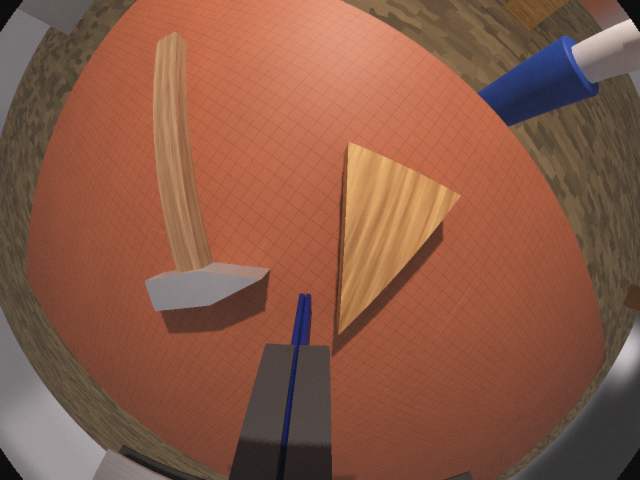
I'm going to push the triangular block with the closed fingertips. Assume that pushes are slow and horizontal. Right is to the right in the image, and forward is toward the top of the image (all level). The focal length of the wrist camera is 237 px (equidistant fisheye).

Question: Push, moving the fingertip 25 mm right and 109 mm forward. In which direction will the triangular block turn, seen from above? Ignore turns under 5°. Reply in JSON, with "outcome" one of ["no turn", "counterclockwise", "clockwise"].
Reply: {"outcome": "no turn"}

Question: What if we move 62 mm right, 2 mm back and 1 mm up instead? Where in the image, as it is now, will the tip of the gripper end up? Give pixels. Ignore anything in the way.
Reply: (395, 306)

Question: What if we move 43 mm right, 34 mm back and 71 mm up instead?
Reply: (386, 419)

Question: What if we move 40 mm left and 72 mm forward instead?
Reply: (242, 196)

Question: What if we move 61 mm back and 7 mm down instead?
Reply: (308, 367)
